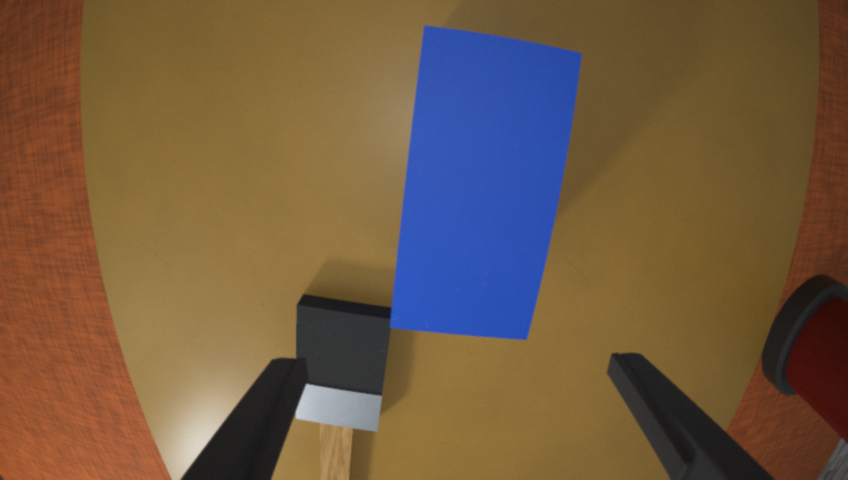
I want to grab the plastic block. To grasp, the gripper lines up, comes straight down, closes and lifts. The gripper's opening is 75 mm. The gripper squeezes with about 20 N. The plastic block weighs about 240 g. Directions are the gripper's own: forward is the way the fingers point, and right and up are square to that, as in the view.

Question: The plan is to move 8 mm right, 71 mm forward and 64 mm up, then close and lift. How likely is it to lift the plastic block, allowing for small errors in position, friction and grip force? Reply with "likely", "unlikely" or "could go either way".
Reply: likely
